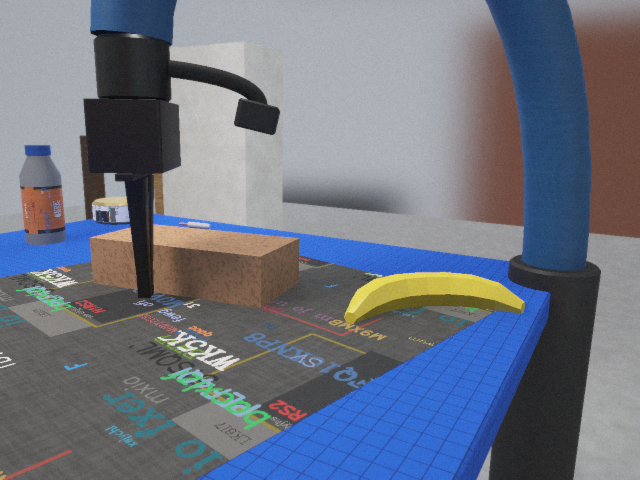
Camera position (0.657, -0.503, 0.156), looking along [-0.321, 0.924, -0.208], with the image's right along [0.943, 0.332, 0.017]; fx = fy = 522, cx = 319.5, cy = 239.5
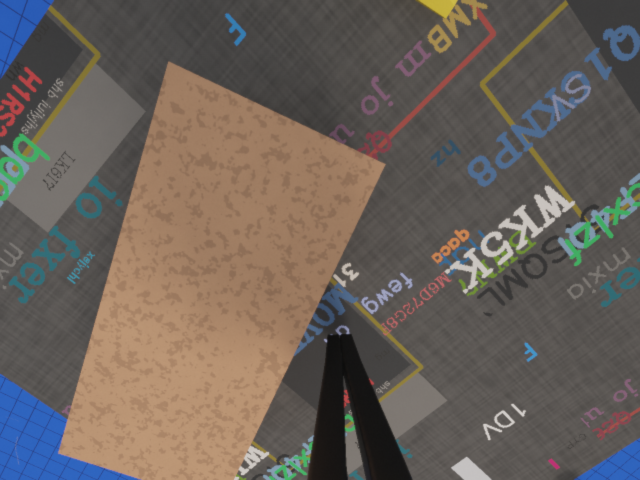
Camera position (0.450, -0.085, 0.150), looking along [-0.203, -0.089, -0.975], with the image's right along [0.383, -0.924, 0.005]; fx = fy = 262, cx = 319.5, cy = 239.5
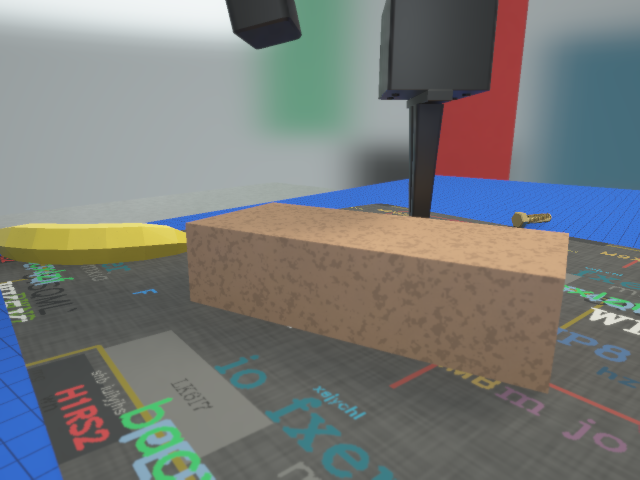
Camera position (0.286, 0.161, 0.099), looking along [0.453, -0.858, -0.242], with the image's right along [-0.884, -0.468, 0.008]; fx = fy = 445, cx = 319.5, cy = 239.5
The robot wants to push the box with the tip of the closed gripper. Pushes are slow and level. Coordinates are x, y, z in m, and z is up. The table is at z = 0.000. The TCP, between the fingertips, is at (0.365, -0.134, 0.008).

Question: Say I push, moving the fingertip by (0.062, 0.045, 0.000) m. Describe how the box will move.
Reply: It slides, and turns counterclockwise by about 15° (seen from above).
